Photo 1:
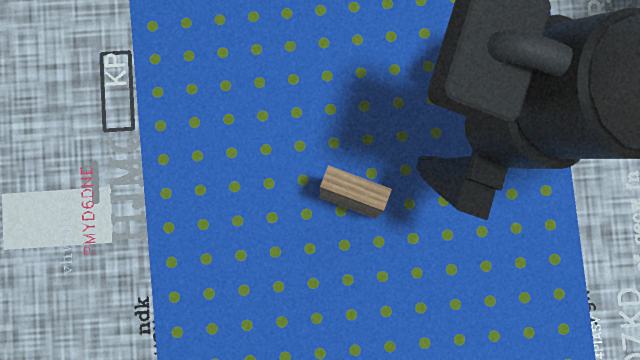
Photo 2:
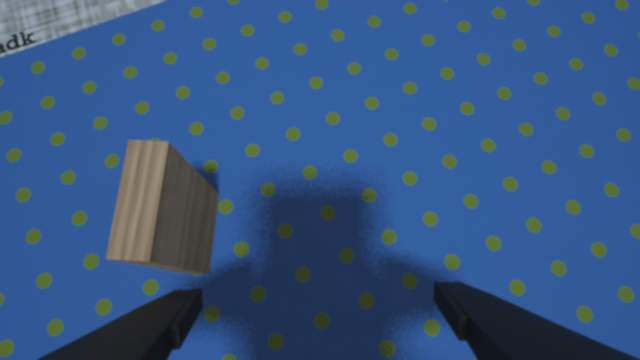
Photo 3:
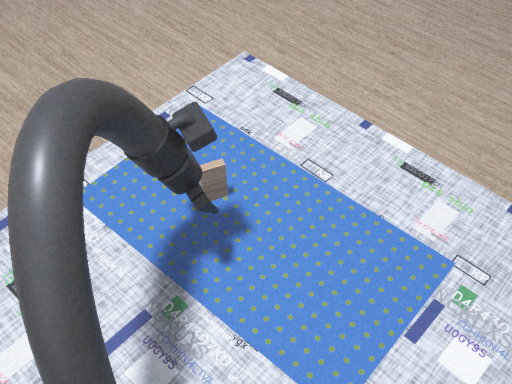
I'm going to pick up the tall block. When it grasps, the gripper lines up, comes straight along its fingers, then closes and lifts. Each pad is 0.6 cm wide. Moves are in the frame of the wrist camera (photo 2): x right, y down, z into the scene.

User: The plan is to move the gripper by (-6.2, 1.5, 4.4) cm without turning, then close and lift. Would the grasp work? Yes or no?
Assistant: No
